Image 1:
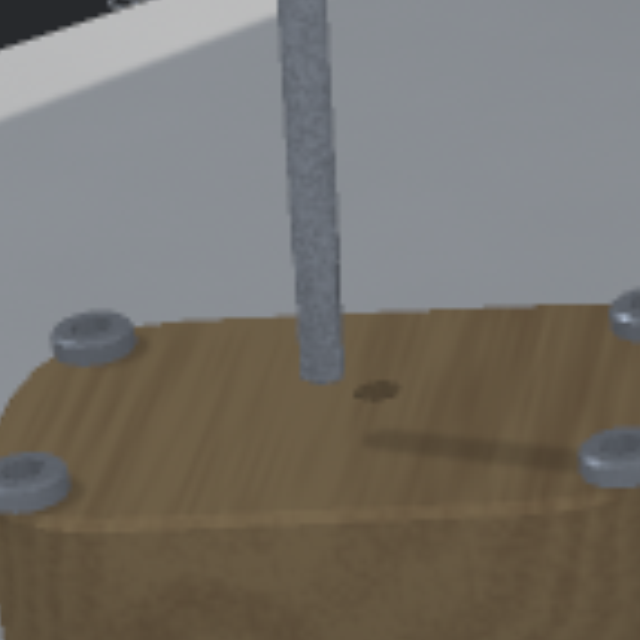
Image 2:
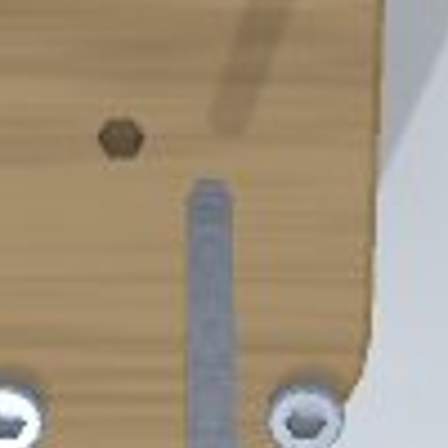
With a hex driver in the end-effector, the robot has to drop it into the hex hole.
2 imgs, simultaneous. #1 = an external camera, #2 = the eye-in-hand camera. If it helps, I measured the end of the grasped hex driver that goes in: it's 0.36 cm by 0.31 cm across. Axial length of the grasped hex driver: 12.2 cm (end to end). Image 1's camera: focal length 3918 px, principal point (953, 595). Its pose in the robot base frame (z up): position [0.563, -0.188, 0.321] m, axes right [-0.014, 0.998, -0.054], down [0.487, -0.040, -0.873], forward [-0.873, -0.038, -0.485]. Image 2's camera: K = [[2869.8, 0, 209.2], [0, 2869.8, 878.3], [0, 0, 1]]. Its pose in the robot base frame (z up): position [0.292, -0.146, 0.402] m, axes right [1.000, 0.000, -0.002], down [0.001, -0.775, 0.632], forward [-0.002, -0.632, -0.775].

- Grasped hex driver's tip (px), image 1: (322, 376)
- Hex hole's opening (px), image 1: (378, 391)
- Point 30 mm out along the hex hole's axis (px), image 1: (328, 33)
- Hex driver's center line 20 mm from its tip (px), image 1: (309, 134)
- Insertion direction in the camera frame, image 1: [0.05, 0.87, 0.49]
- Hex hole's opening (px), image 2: (121, 138)
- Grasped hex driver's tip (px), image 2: (209, 196)
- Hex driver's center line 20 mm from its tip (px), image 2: (209, 297)
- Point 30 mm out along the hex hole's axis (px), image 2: (110, 319)
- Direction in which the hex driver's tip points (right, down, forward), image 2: [0.00, -0.57, 0.82]
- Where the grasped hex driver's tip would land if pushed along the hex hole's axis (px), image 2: (209, 169)
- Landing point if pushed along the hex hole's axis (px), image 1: (331, 432)
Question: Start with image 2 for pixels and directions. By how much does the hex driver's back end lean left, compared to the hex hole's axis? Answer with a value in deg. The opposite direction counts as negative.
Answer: 0
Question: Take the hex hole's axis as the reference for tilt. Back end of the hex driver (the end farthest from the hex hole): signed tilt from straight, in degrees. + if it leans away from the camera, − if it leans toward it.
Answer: -5°
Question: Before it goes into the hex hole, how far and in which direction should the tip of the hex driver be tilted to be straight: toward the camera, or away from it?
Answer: 5° toward the camera
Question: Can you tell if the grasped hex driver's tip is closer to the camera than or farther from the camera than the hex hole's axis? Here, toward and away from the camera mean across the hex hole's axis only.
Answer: Farther
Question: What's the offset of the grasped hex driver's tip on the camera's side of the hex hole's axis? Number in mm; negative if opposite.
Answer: -2.4
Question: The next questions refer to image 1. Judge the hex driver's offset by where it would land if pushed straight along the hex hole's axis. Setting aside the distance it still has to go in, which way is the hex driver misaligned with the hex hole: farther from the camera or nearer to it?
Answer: Nearer
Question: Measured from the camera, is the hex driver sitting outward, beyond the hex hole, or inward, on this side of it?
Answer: Inward
